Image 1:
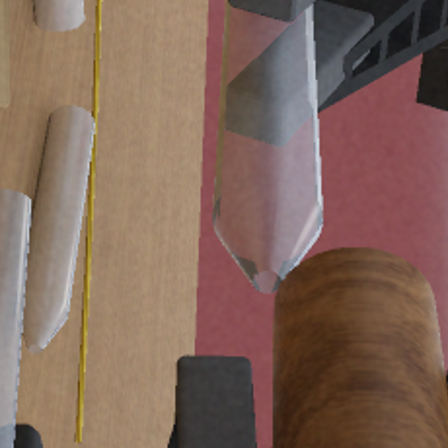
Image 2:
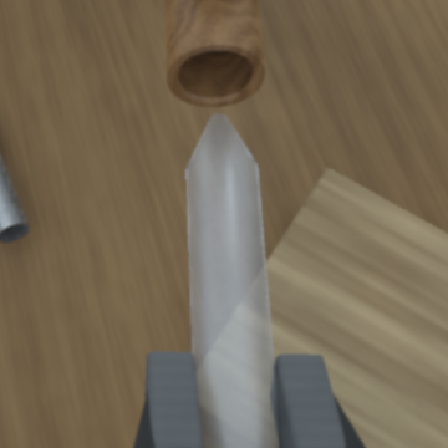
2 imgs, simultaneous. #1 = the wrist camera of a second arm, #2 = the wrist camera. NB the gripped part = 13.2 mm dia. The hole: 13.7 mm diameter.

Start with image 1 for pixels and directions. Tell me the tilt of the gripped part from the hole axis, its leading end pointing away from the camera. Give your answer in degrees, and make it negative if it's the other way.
0
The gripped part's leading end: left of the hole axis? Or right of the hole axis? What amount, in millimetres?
left, 10 mm
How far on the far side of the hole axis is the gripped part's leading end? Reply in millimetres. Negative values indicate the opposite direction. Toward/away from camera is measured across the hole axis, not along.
-3
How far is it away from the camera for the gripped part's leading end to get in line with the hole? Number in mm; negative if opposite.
+3
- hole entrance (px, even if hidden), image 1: (353, 310)
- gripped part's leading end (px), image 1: (267, 282)
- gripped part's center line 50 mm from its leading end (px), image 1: (268, 60)
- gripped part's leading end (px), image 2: (218, 118)
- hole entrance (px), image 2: (215, 77)
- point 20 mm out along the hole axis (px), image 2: (221, 168)
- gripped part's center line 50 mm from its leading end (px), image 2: (233, 366)
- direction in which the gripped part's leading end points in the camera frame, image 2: [0.02, -0.86, 0.51]
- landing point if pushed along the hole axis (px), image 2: (218, 110)
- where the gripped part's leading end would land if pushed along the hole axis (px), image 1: (267, 293)
